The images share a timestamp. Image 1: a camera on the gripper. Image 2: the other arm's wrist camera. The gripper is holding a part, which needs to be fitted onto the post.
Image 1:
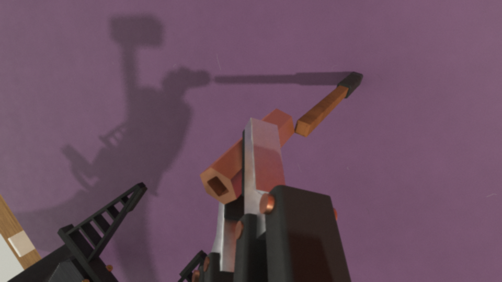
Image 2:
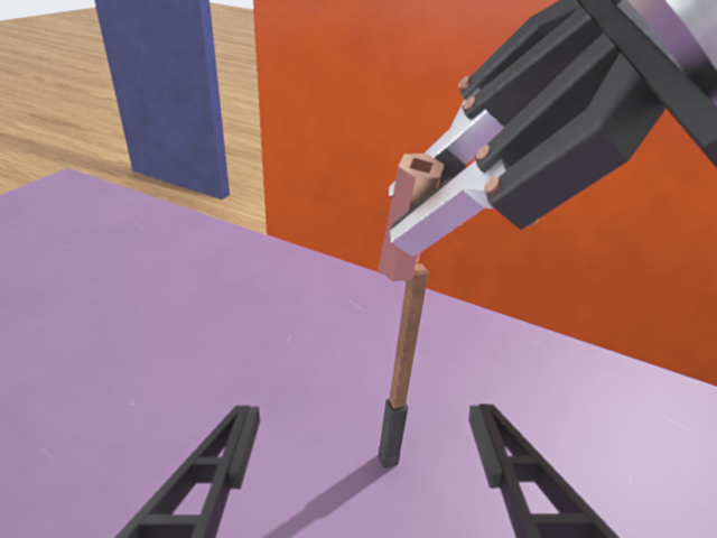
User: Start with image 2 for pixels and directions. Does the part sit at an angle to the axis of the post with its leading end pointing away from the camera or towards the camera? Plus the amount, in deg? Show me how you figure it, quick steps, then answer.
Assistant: If it were straight, the part would be seen about 54° from end-on
It's seen about 46° from end-on
Its tail end leans 54 - 46 = 8° towards the camera, so its leading end points away from the camera
So: Away, 8°

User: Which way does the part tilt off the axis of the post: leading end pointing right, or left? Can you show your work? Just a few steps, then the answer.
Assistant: Leading end at (397, 268)
30 mm back along its center line: (411, 207)
If it were straight, that would be at (406, 199)
The difference has a component of 6.6 px right
At about 2.91 px/mm, that's 6.6 / 2.91 = 2.3 mm
Its tail end leans asin(2.3 / 30) = 4° that way, so its leading end points left
So: Left

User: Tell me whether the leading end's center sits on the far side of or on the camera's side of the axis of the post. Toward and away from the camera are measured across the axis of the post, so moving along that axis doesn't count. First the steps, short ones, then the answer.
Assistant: Image 2: leading end at (397, 268), post at (418, 267)
Image 1: leading end at (280, 123), post at (301, 129)
Let g be the gap along the axis, d the offset away from image 2's camera, and s the offset to the right in image 2
s ≈ -8.1 mm
In image 2 it looks -1.8 mm out along the axis: 0.82 g + 0.57 d + 0.01 s = -1.8
In image 1 it looks 4.9 mm out along the axis: 0.46 g - 0.89 d + 0.03 s = 4.9
Solving: g = 1.4 mm, d = -5.0 mm
So: Camera's side
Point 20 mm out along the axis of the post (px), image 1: (283, 146)
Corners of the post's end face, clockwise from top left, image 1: (297, 122), (308, 126), (304, 136), (294, 132)
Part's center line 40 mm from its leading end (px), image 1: (229, 174)
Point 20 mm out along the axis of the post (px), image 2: (425, 223)
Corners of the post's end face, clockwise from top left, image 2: (409, 264), (421, 262), (427, 270), (415, 272)
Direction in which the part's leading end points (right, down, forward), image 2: [-0.11, 0.70, 0.71]
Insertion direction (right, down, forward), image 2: [-0.06, 0.81, 0.59]
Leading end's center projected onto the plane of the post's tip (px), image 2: (396, 272)
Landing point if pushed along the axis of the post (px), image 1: (281, 122)

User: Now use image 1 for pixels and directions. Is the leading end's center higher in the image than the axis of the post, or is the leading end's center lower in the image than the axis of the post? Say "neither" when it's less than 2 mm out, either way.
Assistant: neither

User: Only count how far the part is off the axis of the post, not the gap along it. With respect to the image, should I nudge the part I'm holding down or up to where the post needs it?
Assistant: down

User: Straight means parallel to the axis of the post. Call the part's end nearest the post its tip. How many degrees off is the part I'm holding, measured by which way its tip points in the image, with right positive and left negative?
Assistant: 2°

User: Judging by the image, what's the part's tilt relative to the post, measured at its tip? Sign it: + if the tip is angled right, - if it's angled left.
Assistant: 2°

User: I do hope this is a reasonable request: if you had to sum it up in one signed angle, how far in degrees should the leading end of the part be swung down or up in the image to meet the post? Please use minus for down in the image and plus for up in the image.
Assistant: -9°
